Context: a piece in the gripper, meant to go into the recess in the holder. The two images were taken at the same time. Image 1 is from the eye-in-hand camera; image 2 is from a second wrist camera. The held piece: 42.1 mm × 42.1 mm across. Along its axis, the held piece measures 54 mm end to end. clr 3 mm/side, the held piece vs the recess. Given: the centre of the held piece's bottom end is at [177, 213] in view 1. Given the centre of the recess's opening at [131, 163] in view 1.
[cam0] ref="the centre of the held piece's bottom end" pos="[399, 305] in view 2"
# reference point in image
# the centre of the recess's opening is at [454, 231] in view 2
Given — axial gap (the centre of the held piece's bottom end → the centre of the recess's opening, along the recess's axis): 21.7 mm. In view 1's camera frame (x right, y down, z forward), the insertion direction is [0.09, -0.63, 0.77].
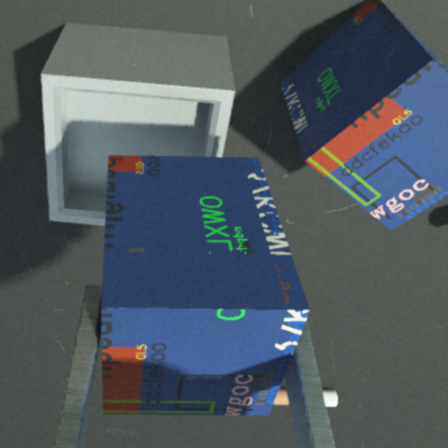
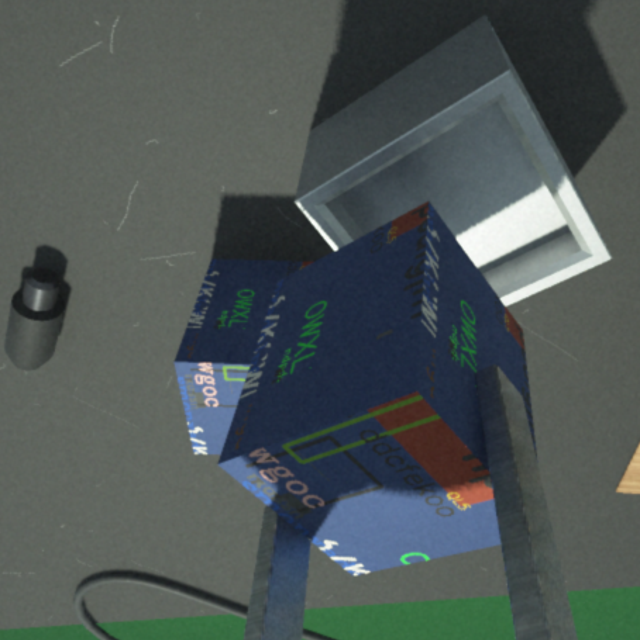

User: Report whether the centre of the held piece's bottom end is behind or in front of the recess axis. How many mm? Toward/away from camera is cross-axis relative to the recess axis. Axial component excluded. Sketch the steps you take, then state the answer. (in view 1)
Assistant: View 1: leading end at [177, 213], recess at [131, 163]
View 2: leading end at [399, 305], recess at [454, 231]
Let g be the gap along the axis, d the offset away from view 1's camera, and s the offset to the right in view 1
s ≈ 15.9 mm
In view 1 it looks 12.9 mm out along the axis: 0.57 g + 0.82 d - 0.07 s = 12.9
In view 2 it looks 15.2 mm out along the axis: 0.54 g - 0.78 d + 0.32 s = 15.2
Solving: g = 21.7 mm, d = 2.0 mm
=> 2.0 mm behind
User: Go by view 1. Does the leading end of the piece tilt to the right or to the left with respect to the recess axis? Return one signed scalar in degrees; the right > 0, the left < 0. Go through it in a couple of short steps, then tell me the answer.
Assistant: Leading end at [177, 213]
50 mm back along its center line: [193, 354]
If it were straight, that would be at [174, 351]
The difference has a component of 19.3 px to the right
At about 4.33 px/mm, that's 19.3 / 4.33 = 4.5 mm
Its back end leans asin(4.5 / 50) = 5° that way, so its leading end points to the left
=> -5
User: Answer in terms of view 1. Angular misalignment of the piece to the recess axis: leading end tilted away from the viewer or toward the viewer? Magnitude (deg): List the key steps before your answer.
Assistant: Leading end at [177, 213]
50 mm back along its center line: [193, 354]
If it were straight, that would be at [174, 351]
The difference has a component of 2.1 px away from the viewer
At about 2.61 px/mm, that's 2.1 / 2.61 = 0.8 mm
Its back end leans asin(0.8 / 50) = 1° that way, so its leading end points toward the viewer
=> 1 degree toward
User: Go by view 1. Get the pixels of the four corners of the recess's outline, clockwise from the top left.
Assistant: [58, 92], [214, 106], [193, 224], [63, 211]
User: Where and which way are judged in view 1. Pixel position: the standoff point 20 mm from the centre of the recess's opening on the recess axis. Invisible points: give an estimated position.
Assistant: [126, 200]
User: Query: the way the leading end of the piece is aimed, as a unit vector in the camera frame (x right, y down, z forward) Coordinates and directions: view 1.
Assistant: [0.00, -0.65, 0.76]
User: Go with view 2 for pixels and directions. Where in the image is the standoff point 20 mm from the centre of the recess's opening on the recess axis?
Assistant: [461, 276]
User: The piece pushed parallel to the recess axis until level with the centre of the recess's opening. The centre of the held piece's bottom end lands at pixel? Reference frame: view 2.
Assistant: [397, 254]
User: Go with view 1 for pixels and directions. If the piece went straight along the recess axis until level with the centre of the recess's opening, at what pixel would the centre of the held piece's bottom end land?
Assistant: [178, 172]
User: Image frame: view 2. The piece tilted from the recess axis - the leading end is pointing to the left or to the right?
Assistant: Right
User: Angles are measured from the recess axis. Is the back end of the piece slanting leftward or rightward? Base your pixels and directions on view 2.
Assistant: It slants leftward.
